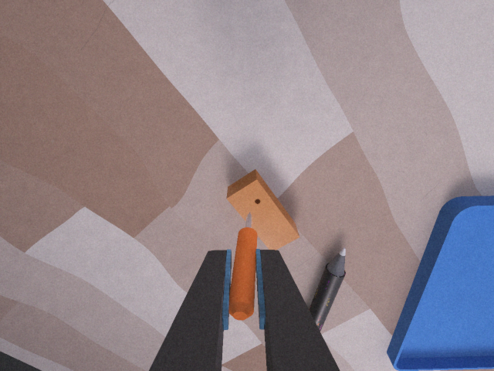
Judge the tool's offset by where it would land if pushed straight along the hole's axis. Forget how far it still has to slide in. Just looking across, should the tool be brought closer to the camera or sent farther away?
farther away

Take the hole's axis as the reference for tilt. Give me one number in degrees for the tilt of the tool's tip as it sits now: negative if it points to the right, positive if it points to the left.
-5°

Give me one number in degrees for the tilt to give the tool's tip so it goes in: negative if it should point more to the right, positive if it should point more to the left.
+5°

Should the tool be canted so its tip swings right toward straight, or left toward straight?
Left

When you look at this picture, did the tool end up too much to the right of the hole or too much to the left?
left

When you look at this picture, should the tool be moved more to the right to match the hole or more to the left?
right

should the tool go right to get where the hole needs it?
yes

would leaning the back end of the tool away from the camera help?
no

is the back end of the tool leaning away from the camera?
yes
